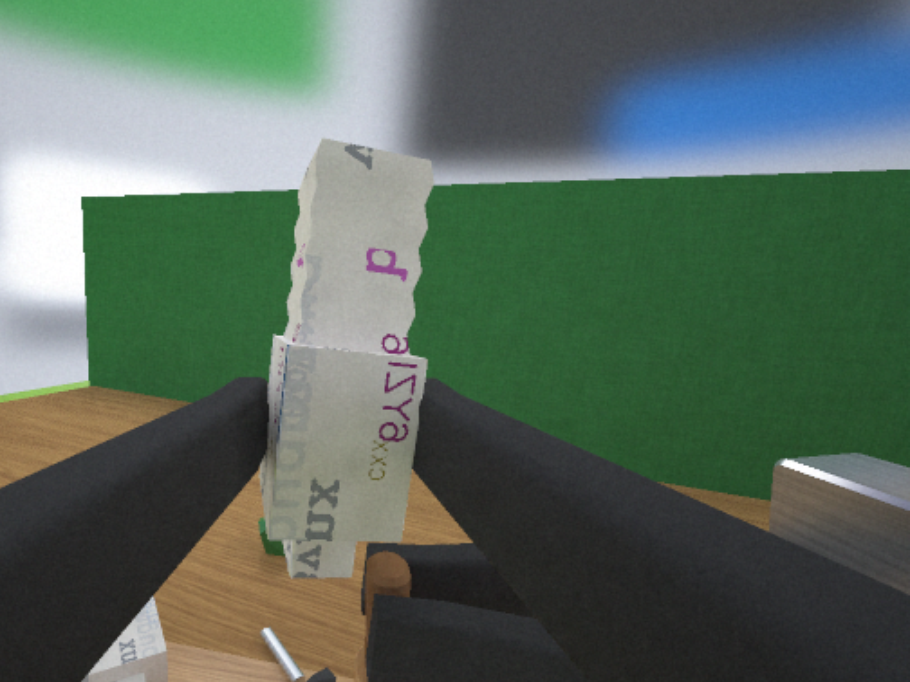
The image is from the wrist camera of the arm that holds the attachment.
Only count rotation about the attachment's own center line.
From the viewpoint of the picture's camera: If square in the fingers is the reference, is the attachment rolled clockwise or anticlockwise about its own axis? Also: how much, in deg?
12 degrees anticlockwise
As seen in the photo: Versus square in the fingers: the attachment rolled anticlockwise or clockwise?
anticlockwise
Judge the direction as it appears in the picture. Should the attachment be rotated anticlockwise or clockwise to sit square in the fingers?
clockwise
